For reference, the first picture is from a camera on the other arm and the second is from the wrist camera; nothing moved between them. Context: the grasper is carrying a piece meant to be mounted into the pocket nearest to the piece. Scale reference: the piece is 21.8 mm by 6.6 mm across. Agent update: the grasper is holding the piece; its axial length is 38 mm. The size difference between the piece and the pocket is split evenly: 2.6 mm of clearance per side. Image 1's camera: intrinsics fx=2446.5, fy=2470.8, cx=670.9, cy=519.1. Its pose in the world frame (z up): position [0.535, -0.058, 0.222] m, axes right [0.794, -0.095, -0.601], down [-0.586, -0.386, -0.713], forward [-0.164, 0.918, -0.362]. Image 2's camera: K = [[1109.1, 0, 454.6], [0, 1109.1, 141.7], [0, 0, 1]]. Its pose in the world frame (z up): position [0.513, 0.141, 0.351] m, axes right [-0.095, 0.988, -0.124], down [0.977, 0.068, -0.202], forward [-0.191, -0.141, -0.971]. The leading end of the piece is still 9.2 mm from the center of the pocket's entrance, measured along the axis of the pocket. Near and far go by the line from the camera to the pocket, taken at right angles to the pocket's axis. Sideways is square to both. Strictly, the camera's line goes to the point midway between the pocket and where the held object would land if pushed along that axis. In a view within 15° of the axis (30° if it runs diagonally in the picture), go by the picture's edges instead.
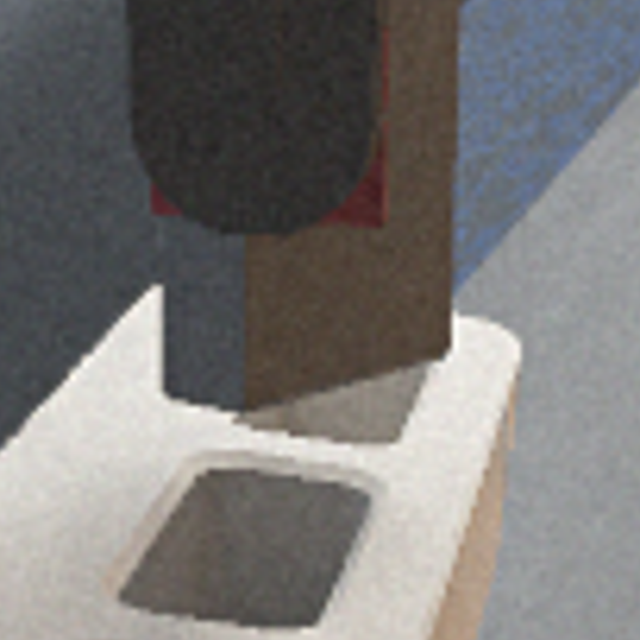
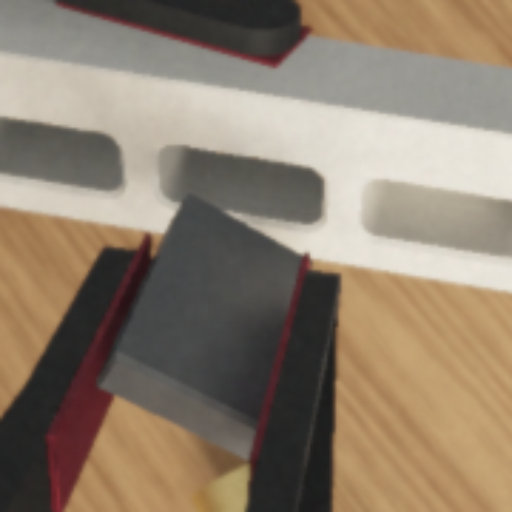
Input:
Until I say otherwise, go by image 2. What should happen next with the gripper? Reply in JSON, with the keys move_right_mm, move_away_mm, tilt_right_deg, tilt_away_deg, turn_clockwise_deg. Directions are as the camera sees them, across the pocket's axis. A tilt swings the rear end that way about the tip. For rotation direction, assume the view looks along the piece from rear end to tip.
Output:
{"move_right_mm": -3.8, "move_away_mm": -1.1, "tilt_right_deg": -3, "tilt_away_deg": 7, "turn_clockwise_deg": -27}

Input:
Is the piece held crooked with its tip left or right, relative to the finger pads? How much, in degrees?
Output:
0 degrees

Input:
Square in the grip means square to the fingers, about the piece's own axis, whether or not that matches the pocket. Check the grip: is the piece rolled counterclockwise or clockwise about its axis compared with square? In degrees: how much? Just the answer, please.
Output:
27 degrees clockwise
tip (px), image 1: (312, 379)
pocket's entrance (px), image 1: (254, 532)
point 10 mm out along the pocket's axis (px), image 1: (268, 377)
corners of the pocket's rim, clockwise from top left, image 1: (205, 449), (380, 475), (311, 630), (104, 599)
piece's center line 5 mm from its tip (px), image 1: (313, 299)
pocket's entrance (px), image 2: (239, 188)
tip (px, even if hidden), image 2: (243, 239)
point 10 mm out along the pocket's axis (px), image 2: (220, 227)
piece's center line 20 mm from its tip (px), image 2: (214, 321)
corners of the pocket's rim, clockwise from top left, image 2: (154, 144), (323, 172), (320, 231), (157, 203)
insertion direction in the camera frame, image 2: [0.12, -0.56, 0.82]
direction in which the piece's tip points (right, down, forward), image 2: [0.03, -0.49, 0.87]
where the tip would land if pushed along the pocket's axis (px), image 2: (259, 202)
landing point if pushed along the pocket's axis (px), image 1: (298, 519)
